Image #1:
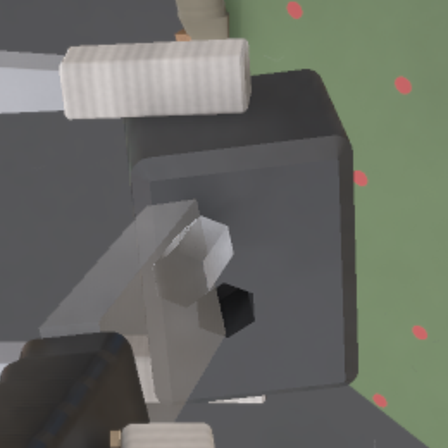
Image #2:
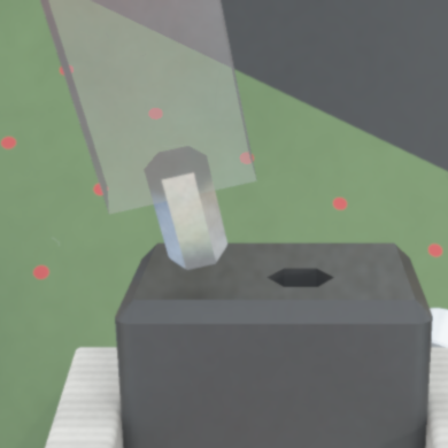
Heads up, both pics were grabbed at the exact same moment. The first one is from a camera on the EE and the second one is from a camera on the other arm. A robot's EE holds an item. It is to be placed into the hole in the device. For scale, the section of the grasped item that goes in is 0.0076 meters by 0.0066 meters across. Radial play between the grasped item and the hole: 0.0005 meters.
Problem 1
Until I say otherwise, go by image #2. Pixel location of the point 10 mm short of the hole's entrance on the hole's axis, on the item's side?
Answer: (300,202)
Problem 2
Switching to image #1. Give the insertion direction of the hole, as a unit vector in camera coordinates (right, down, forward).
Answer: [-0.02, -0.51, 0.86]
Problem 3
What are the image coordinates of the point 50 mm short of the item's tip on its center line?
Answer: (86,410)
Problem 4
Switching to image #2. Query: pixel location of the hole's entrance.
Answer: (300,277)
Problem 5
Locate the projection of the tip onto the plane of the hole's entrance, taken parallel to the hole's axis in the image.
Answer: (199,282)
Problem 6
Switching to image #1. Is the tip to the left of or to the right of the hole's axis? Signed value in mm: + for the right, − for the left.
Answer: -1
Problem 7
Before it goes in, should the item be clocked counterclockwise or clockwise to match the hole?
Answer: clockwise
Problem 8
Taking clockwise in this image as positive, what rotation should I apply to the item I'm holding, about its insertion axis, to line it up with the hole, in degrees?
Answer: +9°
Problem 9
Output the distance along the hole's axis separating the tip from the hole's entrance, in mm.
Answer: 4 mm
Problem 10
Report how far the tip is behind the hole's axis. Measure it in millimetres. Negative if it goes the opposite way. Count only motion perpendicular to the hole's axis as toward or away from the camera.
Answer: -13
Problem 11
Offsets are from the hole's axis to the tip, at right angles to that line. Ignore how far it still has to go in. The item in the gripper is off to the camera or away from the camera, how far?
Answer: To the camera, 13 mm.
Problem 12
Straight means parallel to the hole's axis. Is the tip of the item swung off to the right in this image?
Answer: Yes.
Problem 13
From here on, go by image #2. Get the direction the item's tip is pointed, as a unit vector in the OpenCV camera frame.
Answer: [0.15, 0.76, 0.63]
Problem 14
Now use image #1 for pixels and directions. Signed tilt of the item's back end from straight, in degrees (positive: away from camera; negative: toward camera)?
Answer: -11°
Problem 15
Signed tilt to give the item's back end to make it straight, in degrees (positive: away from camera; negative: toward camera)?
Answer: +11°
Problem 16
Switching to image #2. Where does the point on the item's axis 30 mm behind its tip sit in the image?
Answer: (141,30)
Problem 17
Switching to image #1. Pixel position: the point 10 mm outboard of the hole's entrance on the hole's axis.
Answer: (234,349)
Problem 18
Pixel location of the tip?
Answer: (207,242)
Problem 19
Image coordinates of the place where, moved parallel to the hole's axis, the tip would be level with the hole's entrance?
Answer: (204,228)
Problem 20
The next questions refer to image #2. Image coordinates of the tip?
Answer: (198,252)
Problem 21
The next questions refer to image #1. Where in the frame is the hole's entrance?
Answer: (225,310)
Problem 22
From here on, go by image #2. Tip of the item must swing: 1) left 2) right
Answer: 1
